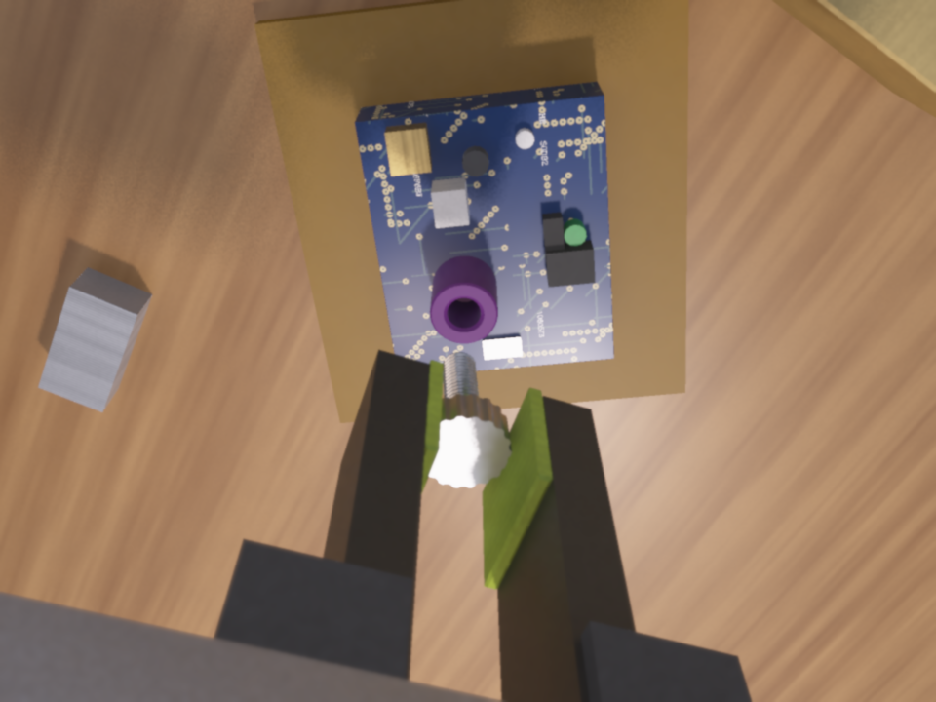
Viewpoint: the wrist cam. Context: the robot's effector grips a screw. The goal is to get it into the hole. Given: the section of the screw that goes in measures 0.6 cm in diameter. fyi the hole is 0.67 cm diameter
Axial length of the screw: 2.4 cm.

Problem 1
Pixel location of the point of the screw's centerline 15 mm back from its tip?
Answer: x=462, y=417

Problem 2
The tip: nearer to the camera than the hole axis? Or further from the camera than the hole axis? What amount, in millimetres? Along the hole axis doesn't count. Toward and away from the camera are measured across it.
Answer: 0.2 mm nearer

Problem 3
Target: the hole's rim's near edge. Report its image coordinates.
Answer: x=464, y=299

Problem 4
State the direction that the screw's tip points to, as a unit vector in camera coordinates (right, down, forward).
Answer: [-0.05, -0.56, 0.83]

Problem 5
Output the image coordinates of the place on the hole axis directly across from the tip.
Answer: x=462, y=366

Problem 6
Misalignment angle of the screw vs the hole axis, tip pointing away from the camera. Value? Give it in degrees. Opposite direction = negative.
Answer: -5.0

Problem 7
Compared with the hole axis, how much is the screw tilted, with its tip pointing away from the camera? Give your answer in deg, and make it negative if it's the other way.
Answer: -5.0

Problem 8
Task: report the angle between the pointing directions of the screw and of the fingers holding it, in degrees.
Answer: 3.7

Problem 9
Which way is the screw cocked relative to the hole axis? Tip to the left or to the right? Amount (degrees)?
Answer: 3.5° left

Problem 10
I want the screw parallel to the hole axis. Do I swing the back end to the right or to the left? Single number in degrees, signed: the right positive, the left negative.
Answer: -3.5

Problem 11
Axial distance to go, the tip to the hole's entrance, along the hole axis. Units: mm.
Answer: 20.1 mm

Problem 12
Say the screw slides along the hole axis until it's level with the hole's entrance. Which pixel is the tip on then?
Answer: x=460, y=313

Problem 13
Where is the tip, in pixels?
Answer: x=459, y=364

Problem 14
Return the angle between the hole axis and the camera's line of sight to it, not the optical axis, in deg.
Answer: 26.8

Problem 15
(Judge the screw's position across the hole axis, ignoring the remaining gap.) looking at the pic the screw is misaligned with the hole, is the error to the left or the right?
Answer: to the left

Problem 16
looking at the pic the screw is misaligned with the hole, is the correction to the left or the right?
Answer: to the right

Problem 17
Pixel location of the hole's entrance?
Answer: x=463, y=314
